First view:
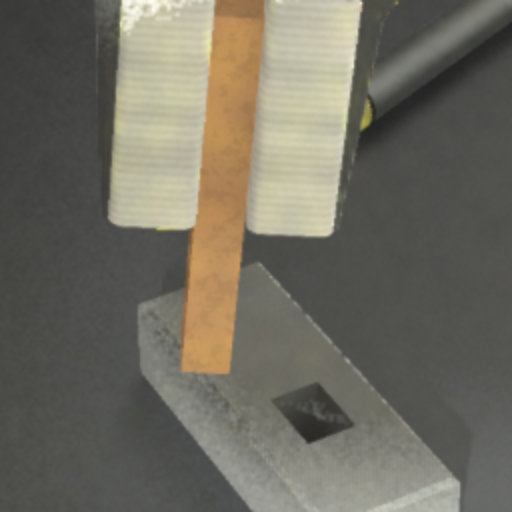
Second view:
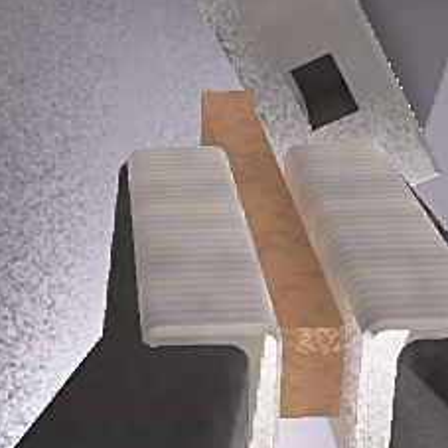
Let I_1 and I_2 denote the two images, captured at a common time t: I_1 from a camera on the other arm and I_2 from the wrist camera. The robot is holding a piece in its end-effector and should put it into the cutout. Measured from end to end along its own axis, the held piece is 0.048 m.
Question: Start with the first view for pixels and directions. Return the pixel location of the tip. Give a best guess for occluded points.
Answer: [204, 352]
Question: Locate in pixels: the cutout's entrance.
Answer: [312, 412]
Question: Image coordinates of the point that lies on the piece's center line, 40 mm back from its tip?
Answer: [231, 62]
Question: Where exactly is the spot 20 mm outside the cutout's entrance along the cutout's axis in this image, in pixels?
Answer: [314, 285]
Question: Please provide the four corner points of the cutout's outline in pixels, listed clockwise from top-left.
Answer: [269, 399], [317, 381], [356, 425], [308, 444]
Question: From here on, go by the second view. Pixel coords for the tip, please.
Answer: [223, 122]
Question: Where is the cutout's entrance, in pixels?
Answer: [321, 92]
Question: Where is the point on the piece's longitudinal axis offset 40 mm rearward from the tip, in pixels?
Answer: [285, 312]
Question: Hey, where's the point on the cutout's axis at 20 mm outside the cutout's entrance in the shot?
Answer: [343, 168]
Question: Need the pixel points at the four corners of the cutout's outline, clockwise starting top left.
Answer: [282, 74], [330, 52], [360, 110], [312, 131]
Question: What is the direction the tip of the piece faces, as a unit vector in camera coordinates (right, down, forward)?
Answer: [-0.02, -0.32, 0.95]
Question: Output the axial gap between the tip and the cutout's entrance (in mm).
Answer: 10 mm
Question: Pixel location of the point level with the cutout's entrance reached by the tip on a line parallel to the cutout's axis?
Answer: [221, 88]
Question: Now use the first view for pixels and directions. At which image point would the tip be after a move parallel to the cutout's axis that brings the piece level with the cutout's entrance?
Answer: [206, 412]
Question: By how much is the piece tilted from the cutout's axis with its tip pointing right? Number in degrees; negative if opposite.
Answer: -5.2
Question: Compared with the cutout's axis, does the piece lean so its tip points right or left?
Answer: left
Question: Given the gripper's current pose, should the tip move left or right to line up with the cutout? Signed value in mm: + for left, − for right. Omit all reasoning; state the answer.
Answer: -13
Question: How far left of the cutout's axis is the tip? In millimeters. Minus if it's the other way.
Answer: 13
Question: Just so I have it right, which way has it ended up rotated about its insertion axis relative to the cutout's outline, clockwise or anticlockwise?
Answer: Clockwise
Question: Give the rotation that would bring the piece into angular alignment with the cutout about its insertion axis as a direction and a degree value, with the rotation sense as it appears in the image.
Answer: anticlockwise 27.8 deg
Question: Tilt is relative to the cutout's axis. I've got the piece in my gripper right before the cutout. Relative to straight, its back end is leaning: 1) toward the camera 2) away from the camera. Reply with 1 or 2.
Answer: 2
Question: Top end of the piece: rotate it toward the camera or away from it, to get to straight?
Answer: Toward
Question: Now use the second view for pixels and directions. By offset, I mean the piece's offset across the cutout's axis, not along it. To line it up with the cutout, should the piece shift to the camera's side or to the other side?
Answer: the other side
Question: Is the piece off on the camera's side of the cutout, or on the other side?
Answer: the camera's side
